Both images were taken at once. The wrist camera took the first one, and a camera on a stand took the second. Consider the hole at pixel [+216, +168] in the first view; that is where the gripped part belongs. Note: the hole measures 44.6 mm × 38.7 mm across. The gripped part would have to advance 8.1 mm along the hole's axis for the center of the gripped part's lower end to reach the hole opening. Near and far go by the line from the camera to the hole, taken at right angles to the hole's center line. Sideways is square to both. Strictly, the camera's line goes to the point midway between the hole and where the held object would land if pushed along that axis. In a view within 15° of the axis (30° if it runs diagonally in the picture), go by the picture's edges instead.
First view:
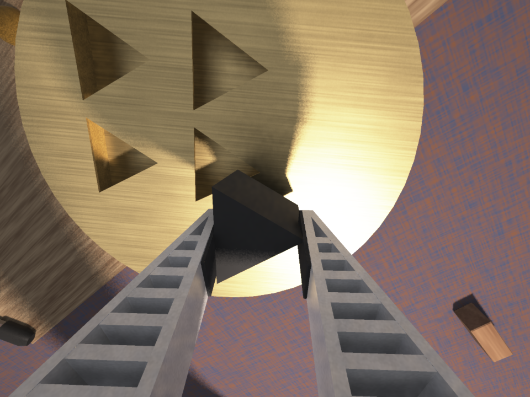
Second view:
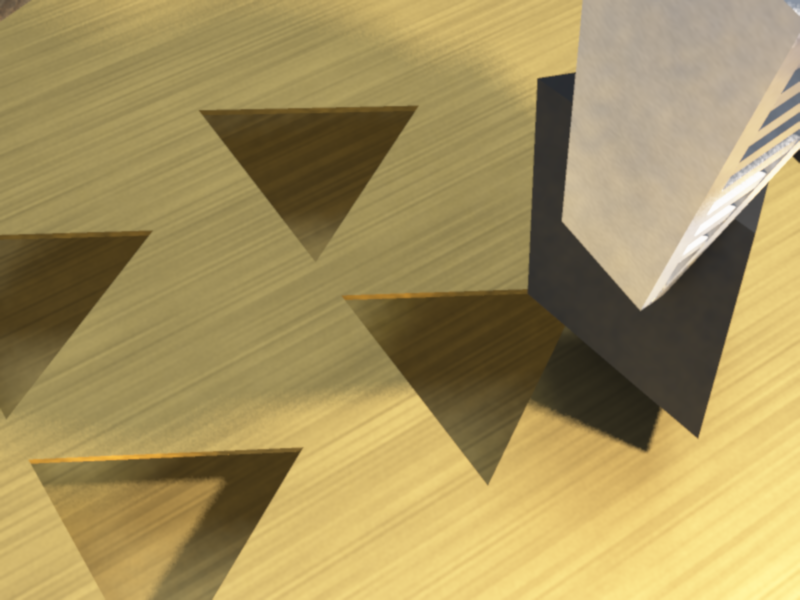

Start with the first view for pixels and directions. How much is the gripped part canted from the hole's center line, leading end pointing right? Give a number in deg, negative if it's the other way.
5
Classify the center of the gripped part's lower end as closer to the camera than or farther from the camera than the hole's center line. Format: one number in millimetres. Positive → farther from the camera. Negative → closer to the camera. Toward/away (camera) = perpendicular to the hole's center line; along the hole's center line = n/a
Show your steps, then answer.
The first view: leading end at (258, 204), hole at (216, 168)
The second view: leading end at (655, 326), hole at (471, 351)
Let g be the gap along the axis, d the offset away from the first view's camera, and s the offset to the right in the first view
s ≈ 30.6 mm
In the first view it looks -1.6 mm out along the axis: 0.33 g + 0.89 d - 0.3 s = -1.6
In the second view it looks 10.1 mm out along the axis: 0.53 g - 0.78 d + 0.34 s = 10.1
Solving: g = 7.7 mm, d = 5.6 mm
Answer: 5.6
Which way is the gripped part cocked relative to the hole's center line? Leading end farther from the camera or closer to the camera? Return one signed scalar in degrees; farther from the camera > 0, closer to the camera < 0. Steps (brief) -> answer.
If it were straight, the gripped part would be seen about 23° from end-on
It's seen about 17° from end-on
Its tail end leans 23 - 17 = 6° closer to the camera, so its leading end points farther from the camera
Answer: 6
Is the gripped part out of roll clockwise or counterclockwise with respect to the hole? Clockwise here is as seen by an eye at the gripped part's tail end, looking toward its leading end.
counterclockwise
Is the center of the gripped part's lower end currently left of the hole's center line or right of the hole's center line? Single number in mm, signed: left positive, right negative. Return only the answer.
-30.6
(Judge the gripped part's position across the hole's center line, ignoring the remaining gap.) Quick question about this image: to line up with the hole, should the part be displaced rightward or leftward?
It should be displaced leftward.
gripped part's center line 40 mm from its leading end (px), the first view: (248, 229)
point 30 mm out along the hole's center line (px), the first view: (201, 183)
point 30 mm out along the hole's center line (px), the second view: (489, 250)
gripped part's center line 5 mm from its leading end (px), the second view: (659, 308)
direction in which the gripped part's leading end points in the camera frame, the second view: [0.06, 0.61, 0.79]
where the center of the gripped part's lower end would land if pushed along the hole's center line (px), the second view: (645, 350)
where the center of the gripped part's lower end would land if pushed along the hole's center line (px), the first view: (259, 199)
